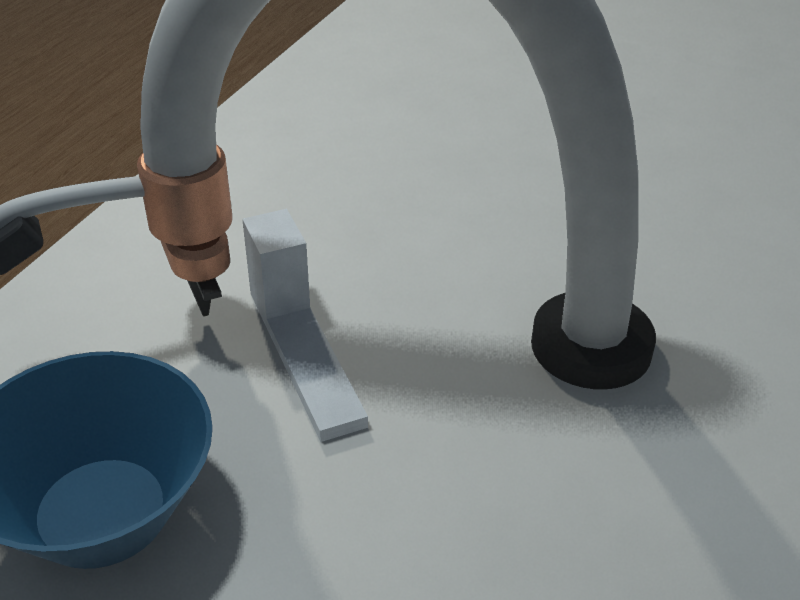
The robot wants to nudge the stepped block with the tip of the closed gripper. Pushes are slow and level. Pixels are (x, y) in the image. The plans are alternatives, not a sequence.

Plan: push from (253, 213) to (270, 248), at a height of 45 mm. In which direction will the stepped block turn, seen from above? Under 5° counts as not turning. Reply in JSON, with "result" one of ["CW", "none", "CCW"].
{"result": "none"}

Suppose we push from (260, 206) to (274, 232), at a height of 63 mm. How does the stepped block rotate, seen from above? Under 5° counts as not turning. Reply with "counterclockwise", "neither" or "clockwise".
neither

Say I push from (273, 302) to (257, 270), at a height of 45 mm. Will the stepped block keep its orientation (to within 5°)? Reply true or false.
false
